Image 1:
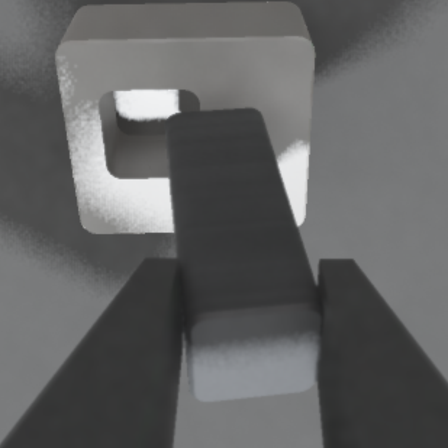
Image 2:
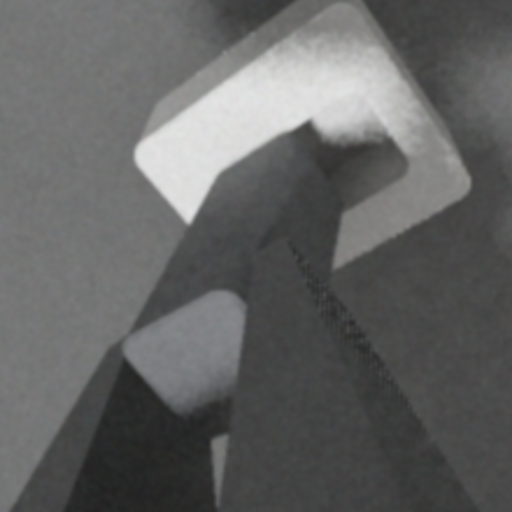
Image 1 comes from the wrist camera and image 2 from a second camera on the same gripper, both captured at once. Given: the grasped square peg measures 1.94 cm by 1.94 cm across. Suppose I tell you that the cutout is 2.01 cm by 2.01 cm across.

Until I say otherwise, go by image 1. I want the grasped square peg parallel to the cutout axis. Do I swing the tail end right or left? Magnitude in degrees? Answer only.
Left, 6.3°
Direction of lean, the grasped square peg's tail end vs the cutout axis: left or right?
Right
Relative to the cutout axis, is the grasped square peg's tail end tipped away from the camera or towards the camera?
Away
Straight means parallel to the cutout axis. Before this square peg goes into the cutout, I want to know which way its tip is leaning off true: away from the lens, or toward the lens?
Toward the lens
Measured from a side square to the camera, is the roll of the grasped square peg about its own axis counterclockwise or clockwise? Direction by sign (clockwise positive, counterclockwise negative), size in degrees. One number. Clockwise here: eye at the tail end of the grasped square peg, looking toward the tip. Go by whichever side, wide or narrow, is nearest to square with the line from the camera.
+8.4
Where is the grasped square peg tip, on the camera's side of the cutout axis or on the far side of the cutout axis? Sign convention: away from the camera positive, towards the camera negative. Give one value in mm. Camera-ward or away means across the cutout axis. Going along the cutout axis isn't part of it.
+1
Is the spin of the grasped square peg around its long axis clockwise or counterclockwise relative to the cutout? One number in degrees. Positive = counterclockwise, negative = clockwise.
0.0
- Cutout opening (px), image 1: [151, 136]
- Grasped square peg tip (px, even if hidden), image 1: [214, 149]
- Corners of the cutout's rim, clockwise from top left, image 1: [96, 91], [199, 89], [202, 177], [107, 179]
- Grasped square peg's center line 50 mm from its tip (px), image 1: [251, 337]
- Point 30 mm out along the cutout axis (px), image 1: [139, 217]
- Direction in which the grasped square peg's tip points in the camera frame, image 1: [-0.13, -0.62, 0.77]
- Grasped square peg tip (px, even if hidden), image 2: [278, 193]
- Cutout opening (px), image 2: [340, 158]
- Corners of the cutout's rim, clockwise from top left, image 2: [264, 147], [356, 86], [416, 170], [325, 224]
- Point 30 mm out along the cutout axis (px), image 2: [350, 239]
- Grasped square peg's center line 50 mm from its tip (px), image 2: [219, 354]
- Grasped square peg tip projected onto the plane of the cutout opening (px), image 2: [278, 186]
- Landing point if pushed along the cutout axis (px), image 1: [214, 143]
